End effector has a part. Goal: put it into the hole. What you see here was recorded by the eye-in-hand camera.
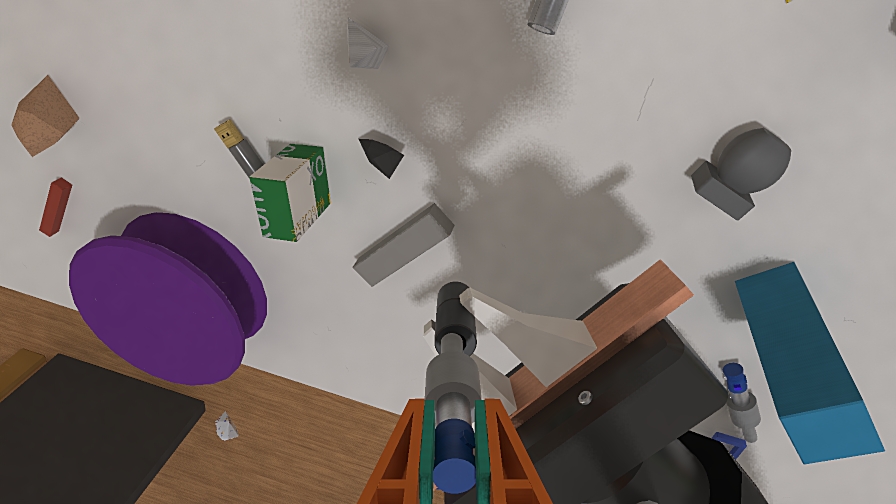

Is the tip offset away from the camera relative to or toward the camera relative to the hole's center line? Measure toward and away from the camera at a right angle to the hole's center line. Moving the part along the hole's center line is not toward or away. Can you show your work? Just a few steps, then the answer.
Tip at [451, 342], hole at [455, 343]
Gap along the axis ≈ 2.2 mm
Pushed straight in, it lands at [451, 338]
Its miss has a component of 4.6 px toward the camera
Scale that way ≈ 2.71 px/mm
Offset = 4.6 / 2.71 = 1.7 mm
=> toward
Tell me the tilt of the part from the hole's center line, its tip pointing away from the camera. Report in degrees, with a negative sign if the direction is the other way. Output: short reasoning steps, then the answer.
If it were straight, the part would be seen about 30° from end-on
It's seen about 31° from end-on
Its back end leans 31 - 30 = 1° away from the camera, so its tip points toward the camera
=> -1
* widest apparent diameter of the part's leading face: 22 px
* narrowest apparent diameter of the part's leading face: 19 px
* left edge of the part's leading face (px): [440, 342]
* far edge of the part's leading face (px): [451, 351]
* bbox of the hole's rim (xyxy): [444, 333, 466, 352]
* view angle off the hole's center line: 30°
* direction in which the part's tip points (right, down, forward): [-0.02, -0.37, 0.93]
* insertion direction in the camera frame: [0.00, -0.35, 0.94]
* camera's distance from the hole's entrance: 17.7 cm
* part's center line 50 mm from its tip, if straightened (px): [450, 451]
